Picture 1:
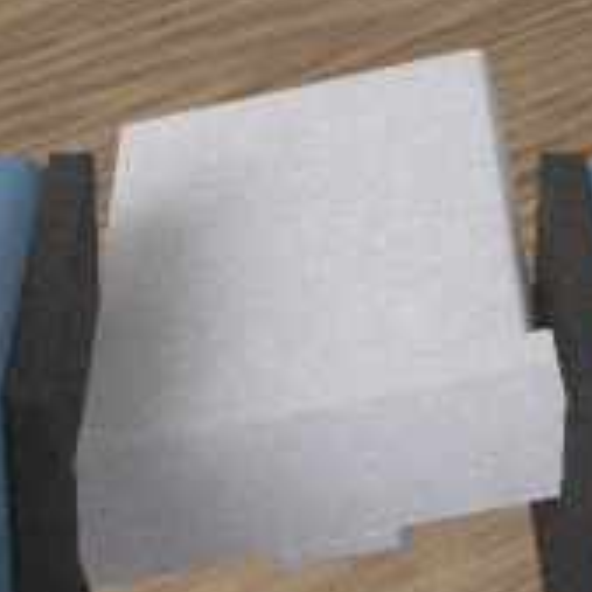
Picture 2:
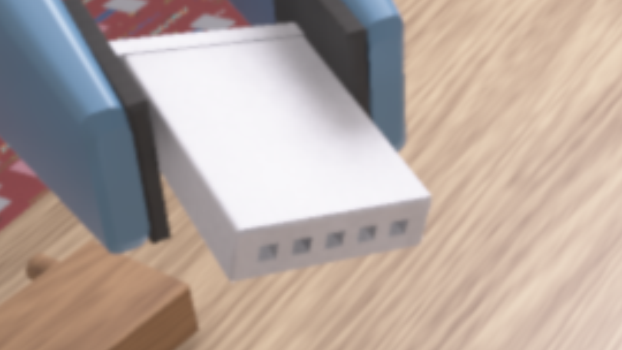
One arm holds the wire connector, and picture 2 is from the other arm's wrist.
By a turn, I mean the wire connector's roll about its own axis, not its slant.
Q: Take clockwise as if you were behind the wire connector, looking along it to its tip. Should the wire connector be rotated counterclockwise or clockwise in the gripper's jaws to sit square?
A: clockwise
